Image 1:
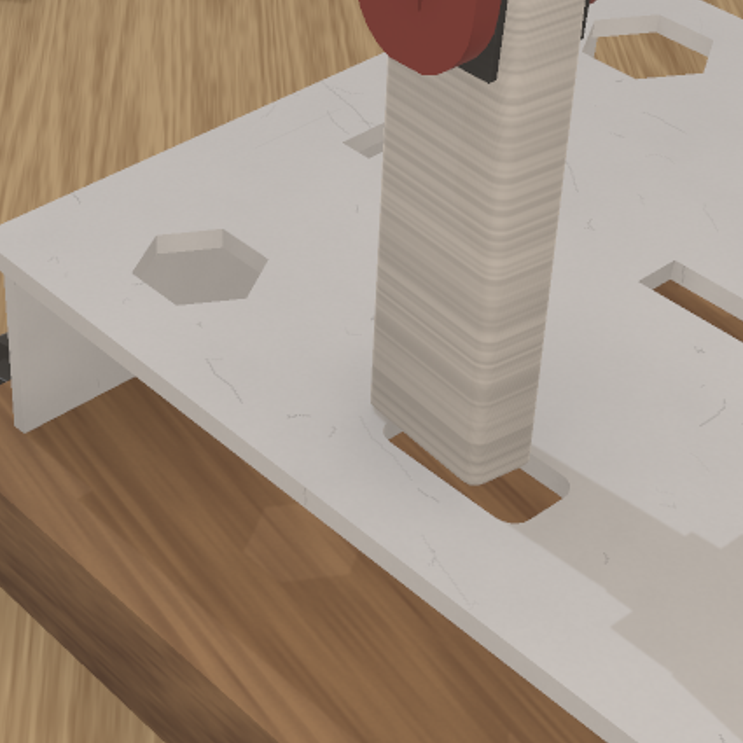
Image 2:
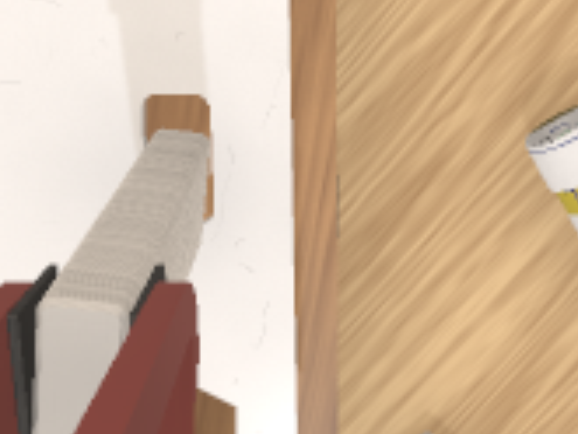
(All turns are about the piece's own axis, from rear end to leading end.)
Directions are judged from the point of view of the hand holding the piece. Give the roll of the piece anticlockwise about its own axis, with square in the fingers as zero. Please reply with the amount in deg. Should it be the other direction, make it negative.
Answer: -8
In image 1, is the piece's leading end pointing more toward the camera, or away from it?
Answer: away
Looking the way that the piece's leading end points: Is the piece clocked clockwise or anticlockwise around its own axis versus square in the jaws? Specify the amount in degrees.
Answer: 8 degrees clockwise
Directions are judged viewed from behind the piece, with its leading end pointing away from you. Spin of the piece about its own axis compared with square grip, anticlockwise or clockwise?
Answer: clockwise
